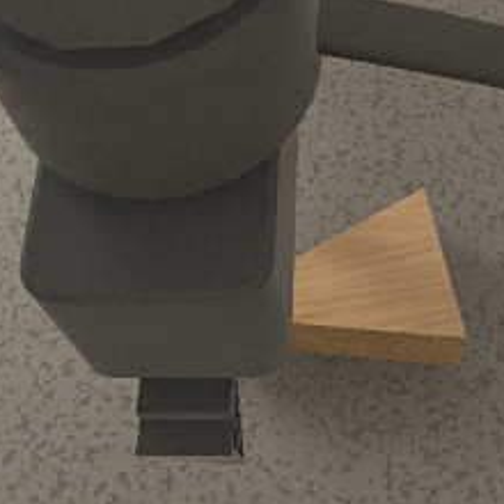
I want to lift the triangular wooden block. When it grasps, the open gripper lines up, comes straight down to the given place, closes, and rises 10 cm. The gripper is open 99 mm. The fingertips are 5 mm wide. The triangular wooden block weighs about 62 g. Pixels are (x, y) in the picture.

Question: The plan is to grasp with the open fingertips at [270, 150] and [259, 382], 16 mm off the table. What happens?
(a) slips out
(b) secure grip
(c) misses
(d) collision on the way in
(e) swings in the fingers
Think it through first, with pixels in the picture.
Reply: Way in: clear.
The fingers overlap it by 19 mm from their tips.
Width at the pads: 15 mm
Once gripped, the pads press on it about 20° from head-on.
Weight: about 62 g
Center of mass: [362, 294], 39 mm horizontally from the middle of where it's gripped
The pads can hold that.
Answer: b
